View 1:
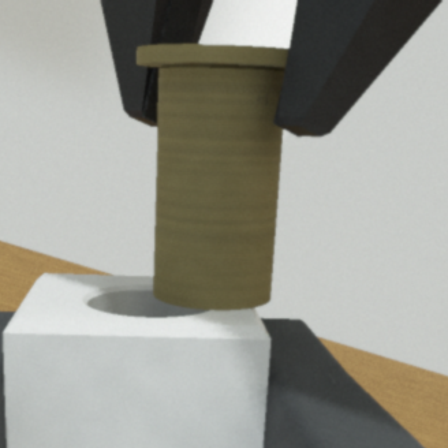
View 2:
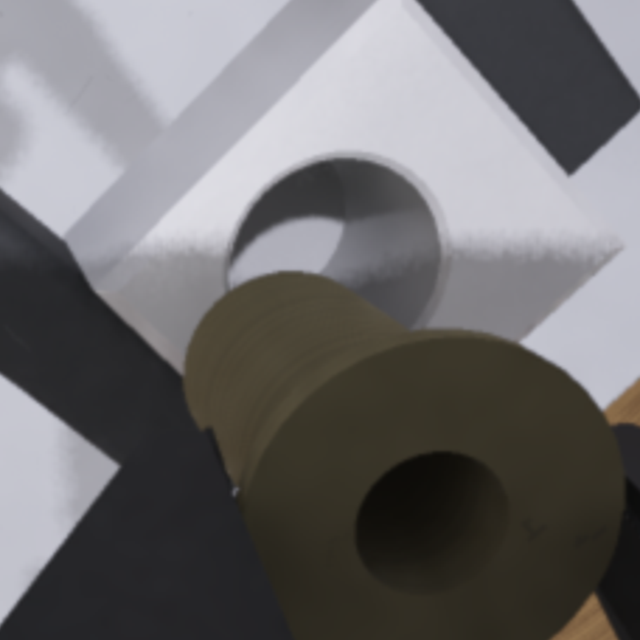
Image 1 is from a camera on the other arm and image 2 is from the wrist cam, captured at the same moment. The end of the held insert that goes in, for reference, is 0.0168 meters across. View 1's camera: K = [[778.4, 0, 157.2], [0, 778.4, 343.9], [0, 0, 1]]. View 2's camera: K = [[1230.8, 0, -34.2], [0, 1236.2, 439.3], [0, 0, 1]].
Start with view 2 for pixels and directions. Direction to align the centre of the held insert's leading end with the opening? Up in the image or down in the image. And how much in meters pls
0.0086 m up
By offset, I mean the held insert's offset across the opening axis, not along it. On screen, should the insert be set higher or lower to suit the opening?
higher
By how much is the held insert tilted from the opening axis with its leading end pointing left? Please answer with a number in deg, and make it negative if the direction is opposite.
0
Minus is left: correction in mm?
3.8 mm
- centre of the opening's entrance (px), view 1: (149,300)
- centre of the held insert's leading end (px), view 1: (211,295)
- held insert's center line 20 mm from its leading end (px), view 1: (218,151)
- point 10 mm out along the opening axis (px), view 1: (151,228)
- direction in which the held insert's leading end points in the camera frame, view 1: [-0.03, 0.95, 0.30]
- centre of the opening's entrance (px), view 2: (337,268)
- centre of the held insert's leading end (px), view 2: (282,369)
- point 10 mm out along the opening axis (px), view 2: (378,294)
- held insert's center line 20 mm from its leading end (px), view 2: (360,450)
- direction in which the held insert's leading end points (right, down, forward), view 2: [-0.03, -0.33, 0.94]
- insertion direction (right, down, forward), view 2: [-0.03, -0.33, 0.94]
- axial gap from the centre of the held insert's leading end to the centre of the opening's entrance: 0.0001 m
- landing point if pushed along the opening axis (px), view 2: (282,369)
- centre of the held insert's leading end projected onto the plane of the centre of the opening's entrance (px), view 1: (211,296)
